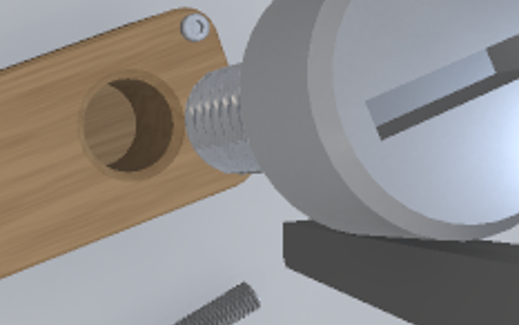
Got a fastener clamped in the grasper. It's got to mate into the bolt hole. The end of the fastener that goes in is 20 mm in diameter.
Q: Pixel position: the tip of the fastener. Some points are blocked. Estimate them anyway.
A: (233, 120)
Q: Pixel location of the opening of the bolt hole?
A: (131, 125)
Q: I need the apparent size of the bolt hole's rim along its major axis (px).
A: 95
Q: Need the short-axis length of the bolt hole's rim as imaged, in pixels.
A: 90
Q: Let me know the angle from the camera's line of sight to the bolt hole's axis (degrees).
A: 19
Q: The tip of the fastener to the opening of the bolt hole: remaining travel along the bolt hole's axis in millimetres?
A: 40.9 mm
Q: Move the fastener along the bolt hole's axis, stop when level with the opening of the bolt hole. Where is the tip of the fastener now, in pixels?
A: (153, 120)
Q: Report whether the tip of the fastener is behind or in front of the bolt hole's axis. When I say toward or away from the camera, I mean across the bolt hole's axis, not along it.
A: Behind
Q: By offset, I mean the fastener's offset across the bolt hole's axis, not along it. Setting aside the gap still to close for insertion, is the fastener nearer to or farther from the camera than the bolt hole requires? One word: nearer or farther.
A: farther
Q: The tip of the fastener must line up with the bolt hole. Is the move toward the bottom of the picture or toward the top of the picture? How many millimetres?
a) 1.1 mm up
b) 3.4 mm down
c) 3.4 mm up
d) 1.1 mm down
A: d
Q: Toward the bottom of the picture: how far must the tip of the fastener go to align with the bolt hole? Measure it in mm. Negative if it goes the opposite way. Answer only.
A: 1.1
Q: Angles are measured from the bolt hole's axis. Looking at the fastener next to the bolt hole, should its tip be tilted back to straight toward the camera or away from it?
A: Its tip should be tilted back away from the camera.
